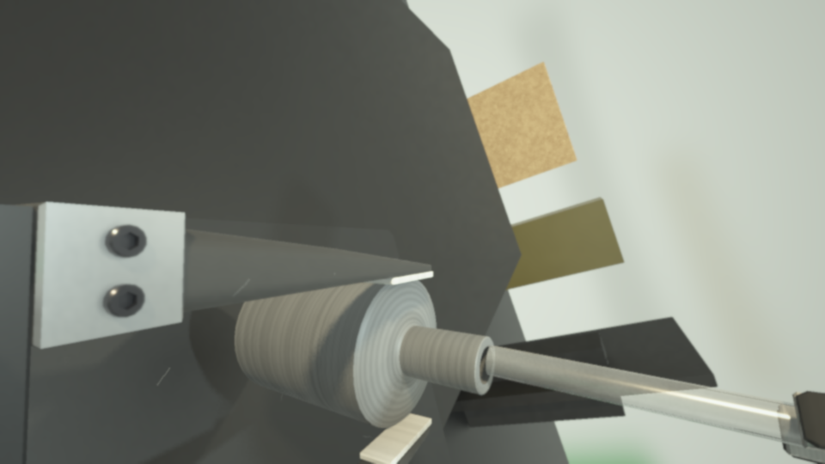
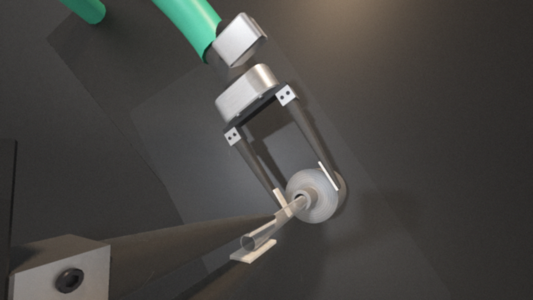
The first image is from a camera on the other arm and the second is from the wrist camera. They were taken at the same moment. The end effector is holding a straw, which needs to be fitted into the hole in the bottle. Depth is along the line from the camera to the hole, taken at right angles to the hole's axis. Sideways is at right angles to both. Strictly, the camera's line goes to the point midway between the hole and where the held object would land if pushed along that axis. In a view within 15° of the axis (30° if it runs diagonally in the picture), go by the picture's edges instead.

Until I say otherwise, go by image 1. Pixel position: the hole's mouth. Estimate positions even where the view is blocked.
[486, 365]

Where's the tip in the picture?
[489, 359]

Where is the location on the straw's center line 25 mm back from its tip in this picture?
[564, 375]

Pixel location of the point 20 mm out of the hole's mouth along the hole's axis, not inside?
[544, 376]

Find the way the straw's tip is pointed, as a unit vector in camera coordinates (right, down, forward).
[-0.88, -0.04, 0.47]

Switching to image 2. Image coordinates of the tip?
[302, 200]

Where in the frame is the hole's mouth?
[300, 200]

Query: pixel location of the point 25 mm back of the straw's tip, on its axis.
[294, 207]

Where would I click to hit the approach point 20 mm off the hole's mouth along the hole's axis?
[293, 203]

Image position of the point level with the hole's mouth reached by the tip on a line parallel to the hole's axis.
[302, 200]

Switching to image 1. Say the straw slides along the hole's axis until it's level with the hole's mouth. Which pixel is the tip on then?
[487, 359]

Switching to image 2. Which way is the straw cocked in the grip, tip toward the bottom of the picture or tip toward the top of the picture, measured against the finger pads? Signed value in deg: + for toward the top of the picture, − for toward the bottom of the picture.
5

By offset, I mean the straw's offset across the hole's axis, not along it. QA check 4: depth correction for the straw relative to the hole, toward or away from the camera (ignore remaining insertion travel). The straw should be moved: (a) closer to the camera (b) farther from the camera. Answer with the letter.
b

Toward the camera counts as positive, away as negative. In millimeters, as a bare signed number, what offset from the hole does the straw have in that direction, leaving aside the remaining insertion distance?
1.8
